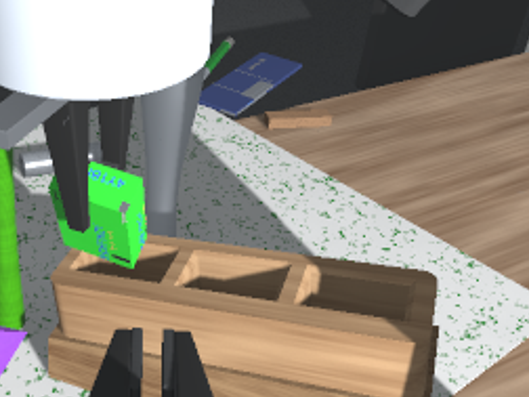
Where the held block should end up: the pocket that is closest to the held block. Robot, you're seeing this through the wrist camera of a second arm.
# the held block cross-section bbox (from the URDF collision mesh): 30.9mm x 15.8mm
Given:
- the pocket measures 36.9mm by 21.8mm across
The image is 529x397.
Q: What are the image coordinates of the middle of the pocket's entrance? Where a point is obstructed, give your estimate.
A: (125,258)
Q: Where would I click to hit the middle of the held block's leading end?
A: (105,241)
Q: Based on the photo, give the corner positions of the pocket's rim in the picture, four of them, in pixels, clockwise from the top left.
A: (95,238), (175,249), (157,279), (74,267)
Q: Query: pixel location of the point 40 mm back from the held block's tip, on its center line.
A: (97,193)
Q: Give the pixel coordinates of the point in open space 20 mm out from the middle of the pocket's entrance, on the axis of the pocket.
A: (119,218)
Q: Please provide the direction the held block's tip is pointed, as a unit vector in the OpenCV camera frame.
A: [0.06, 0.47, 0.88]
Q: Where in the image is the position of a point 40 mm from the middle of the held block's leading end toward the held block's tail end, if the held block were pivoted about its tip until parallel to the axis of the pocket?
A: (93,156)
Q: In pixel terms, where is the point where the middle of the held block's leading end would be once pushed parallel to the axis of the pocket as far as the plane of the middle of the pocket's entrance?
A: (107,255)
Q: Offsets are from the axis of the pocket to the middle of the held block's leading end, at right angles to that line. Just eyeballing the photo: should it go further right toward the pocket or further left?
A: It should go further right.
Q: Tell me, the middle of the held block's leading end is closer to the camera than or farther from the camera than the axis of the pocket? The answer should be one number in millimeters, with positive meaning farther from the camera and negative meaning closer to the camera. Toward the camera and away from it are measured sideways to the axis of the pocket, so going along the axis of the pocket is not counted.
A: +3.9
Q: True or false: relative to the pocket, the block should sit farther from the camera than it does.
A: False
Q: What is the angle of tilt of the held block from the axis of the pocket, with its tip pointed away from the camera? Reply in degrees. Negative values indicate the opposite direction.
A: +30
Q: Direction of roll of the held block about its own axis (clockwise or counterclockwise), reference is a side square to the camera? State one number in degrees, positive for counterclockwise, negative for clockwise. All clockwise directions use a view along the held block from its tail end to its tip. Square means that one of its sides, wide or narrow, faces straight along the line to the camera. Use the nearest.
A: -33
